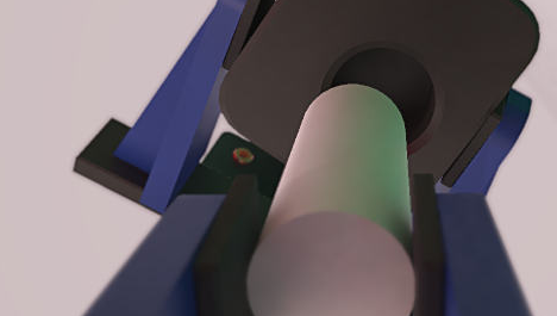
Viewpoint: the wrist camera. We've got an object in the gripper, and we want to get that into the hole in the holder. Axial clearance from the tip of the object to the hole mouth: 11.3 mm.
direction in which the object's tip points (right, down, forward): [-0.01, -0.30, 0.95]
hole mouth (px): (382, 102)
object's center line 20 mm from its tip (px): (346, 180)
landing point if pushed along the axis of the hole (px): (356, 115)
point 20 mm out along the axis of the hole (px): (381, 137)
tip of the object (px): (353, 134)
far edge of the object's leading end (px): (349, 183)

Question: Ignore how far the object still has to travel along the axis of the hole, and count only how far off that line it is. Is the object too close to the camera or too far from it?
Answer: Too far
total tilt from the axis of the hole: 1 deg
